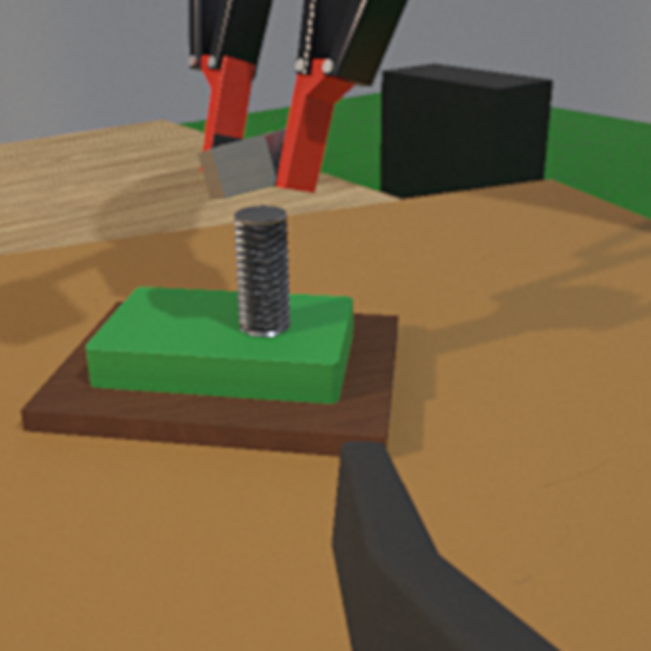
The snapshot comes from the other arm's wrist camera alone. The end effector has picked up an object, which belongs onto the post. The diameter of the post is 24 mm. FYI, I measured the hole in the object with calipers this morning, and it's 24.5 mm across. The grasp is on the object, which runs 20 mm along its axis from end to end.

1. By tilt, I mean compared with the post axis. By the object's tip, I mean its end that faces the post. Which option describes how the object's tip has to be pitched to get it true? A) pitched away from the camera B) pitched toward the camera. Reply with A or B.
A
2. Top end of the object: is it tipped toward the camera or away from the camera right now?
away
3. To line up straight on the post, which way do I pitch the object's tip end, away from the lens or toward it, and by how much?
Away from the lens, 12°
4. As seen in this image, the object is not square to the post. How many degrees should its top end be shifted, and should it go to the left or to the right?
13 degrees, to the right
